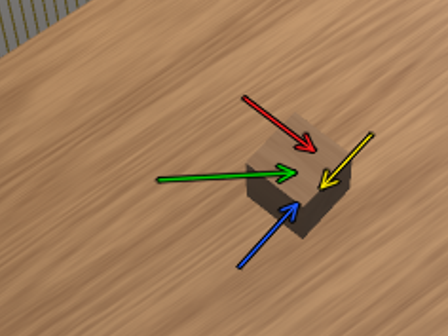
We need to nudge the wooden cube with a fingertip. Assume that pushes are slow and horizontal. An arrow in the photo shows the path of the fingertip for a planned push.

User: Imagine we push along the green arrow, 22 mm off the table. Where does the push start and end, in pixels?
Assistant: From (158, 179) to (293, 172)

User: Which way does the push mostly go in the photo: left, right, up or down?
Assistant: right

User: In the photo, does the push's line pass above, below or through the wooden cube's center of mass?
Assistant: Through it

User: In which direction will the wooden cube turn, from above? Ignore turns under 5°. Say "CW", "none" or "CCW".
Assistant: none
